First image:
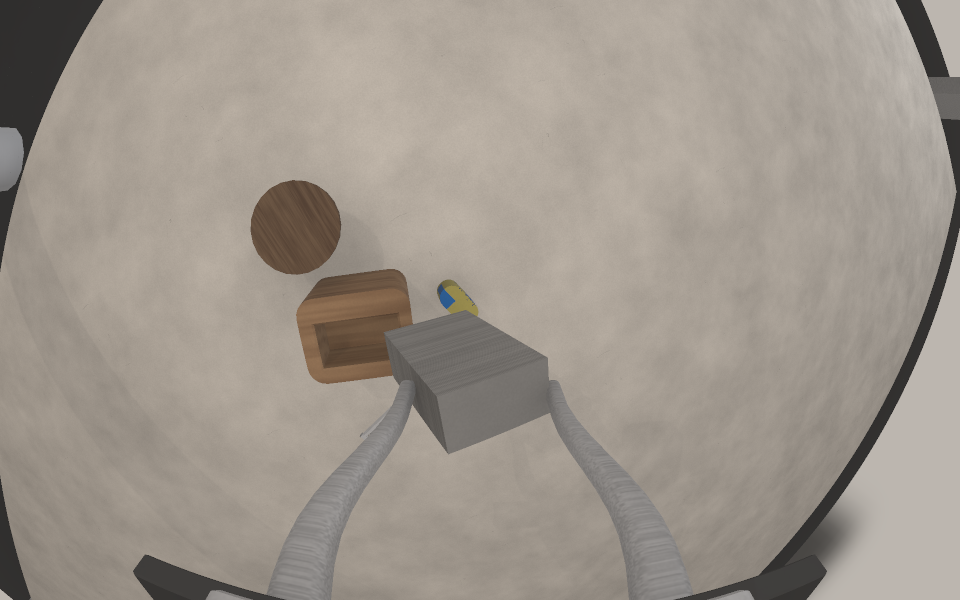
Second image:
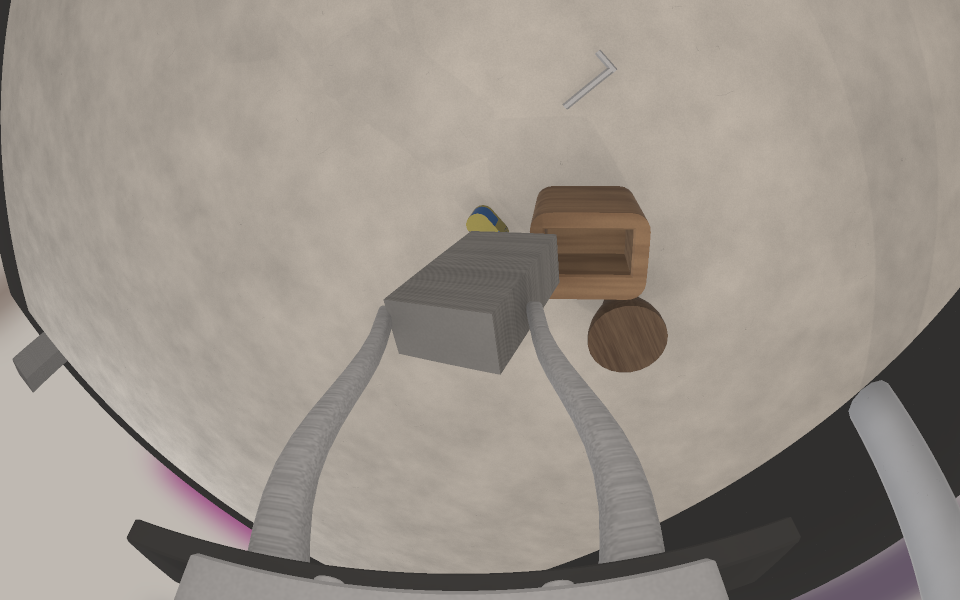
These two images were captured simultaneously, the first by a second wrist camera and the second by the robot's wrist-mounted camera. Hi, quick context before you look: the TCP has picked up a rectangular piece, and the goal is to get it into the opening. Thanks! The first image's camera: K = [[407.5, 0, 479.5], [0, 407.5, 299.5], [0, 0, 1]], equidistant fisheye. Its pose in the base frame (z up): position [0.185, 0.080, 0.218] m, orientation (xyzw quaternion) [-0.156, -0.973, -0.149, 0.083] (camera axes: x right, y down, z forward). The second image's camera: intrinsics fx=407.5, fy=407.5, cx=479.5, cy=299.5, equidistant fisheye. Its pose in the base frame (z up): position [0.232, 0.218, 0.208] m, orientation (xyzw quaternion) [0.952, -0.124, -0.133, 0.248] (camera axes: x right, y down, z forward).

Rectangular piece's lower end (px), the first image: (429, 343)
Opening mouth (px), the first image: (358, 342)
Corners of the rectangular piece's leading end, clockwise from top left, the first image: (383, 332), (465, 309), (471, 353), (393, 377)
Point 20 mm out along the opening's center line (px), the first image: (355, 359)
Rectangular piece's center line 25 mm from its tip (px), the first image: (450, 362)
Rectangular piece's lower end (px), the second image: (514, 256)
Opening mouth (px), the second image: (589, 253)
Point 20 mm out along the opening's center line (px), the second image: (591, 272)
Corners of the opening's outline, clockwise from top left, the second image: (544, 229), (634, 230), (630, 275), (545, 275)
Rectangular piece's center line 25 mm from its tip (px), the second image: (491, 280)
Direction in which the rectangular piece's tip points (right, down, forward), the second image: [0.44, -0.48, 0.76]
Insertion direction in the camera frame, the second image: [0.19, -0.50, 0.84]
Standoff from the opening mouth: 8 mm
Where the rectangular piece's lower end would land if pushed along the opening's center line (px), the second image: (516, 249)
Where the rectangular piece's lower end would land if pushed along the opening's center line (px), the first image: (428, 337)
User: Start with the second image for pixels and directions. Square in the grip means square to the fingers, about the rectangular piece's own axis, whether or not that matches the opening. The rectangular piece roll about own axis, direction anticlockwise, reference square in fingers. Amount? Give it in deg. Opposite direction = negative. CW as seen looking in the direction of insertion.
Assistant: 7.2
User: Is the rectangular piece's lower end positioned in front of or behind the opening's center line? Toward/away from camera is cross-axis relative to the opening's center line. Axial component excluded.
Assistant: Behind
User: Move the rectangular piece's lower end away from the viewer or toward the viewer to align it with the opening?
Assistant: Toward
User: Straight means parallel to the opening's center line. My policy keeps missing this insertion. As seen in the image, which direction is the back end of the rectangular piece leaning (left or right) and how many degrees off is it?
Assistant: Left, 14.8 degrees
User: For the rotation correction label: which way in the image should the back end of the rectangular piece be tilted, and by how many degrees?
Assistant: Right, 14.8°
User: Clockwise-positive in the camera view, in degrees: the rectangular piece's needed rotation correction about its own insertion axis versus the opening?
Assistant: 2.5°
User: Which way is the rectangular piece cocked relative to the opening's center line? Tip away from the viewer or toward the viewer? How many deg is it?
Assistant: 1.2 degrees toward
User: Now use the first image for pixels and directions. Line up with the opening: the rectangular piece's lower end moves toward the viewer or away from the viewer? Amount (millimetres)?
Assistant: 2 mm away
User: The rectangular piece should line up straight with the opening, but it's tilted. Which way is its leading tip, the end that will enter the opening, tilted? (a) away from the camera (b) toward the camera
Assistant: a
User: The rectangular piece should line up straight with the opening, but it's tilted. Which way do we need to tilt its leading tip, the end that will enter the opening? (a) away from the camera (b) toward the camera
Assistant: b
